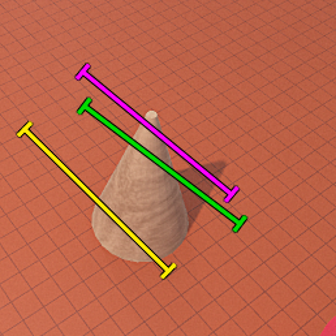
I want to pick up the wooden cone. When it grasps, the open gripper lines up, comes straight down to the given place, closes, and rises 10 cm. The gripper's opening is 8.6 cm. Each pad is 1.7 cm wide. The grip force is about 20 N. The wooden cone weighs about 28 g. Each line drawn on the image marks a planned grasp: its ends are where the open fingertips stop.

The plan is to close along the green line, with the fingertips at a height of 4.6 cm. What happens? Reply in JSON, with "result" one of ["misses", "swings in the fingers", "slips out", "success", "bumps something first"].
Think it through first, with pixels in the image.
Open fingertips: (84, 106) and (239, 223)
Way in: clear.
The fingers overlap it by 2.4 cm from their tips.
Width at the pads: 1.8 cm
Once gripped, the pads press on it about 15° from head-on.
Weight: about 28 g
Center of mass: (142, 196), 0.1 cm horizontally from the middle of where it's gripped
The pads can hold that.
Answer: {"result": "success"}
